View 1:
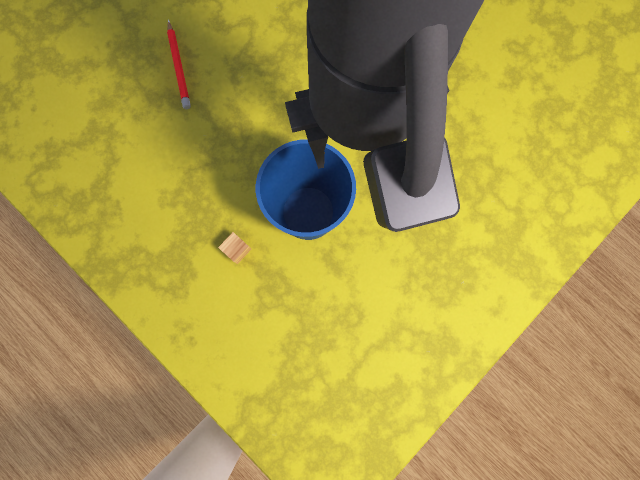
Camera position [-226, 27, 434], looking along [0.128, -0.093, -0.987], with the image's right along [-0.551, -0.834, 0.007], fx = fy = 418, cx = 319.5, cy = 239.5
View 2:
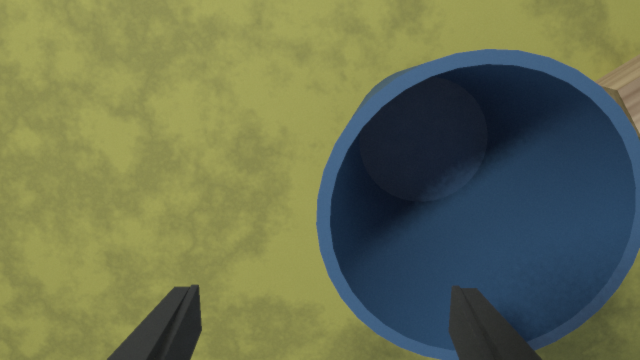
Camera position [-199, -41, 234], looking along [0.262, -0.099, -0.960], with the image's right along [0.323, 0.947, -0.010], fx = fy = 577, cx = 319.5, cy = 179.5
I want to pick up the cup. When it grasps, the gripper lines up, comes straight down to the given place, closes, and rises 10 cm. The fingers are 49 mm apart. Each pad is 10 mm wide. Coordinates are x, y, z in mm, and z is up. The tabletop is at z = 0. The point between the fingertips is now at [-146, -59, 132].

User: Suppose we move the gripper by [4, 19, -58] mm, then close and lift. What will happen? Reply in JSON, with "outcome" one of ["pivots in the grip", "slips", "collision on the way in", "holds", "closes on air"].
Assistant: {"outcome": "holds"}
